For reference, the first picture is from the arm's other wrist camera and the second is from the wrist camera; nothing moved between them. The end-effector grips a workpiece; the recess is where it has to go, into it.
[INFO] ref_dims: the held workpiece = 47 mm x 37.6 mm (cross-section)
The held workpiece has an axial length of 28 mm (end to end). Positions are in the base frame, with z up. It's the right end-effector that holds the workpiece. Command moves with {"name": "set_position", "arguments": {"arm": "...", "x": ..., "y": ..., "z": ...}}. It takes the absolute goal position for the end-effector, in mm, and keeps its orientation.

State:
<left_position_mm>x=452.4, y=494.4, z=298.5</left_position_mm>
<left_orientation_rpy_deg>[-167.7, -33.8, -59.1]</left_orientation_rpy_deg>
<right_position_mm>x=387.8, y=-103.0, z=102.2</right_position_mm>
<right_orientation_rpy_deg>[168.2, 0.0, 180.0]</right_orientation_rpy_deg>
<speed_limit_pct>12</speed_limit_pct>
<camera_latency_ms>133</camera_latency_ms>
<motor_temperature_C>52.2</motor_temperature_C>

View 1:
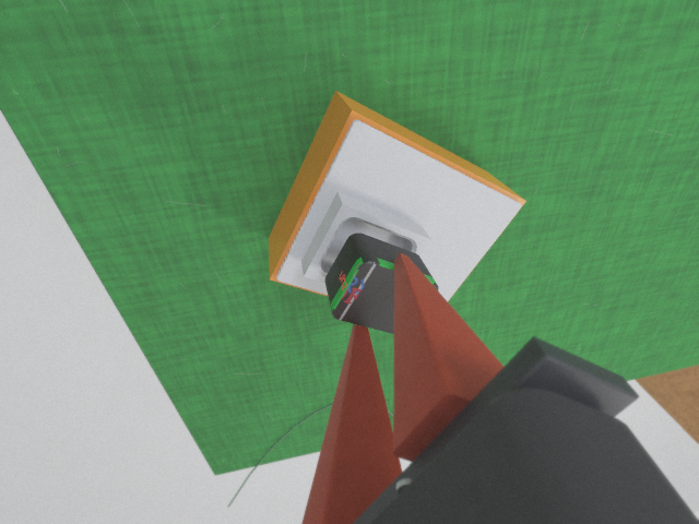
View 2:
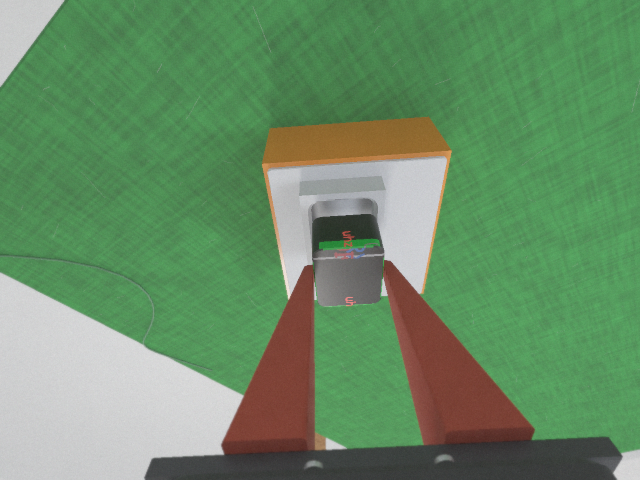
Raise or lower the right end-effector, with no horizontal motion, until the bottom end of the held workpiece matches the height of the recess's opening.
{"name": "set_position", "arguments": {"arm": "right", "x": 387.8, "y": -103.0, "z": 90.0}}
